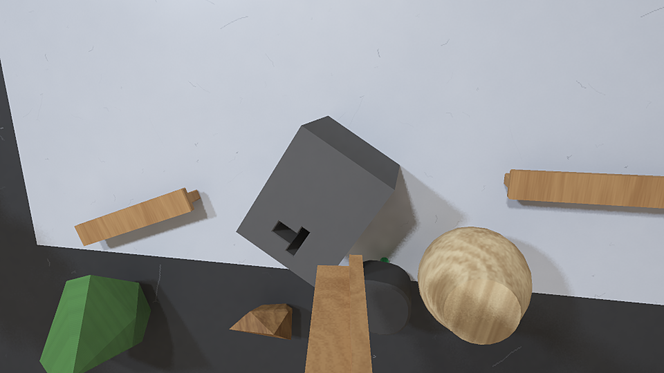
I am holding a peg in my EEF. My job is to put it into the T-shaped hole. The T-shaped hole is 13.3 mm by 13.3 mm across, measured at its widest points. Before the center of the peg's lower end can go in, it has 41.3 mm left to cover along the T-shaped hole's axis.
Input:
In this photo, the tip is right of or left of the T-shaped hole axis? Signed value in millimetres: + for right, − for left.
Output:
+29.3

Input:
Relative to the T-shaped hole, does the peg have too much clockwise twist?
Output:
No.

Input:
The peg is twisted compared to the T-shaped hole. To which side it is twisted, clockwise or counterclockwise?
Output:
Counterclockwise

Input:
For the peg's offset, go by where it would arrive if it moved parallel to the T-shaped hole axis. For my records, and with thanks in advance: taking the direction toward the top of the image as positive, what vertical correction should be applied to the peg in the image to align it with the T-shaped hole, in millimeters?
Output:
-6.4 mm

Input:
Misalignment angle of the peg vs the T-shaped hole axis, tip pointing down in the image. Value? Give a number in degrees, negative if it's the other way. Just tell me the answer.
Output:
-5

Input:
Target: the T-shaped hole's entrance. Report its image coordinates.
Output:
x=288, y=235

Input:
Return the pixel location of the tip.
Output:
x=339, y=272

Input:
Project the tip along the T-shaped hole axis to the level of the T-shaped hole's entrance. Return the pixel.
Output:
x=358, y=225

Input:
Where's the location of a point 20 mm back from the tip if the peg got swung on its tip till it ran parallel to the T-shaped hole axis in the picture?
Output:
x=324, y=308
